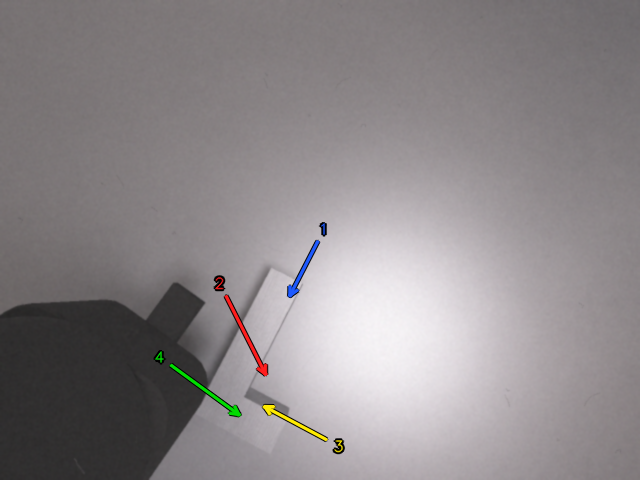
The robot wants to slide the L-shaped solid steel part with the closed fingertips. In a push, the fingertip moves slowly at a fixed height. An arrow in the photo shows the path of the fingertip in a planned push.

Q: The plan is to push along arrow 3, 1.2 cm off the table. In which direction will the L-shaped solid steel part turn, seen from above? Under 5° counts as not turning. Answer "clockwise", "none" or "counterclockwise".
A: clockwise
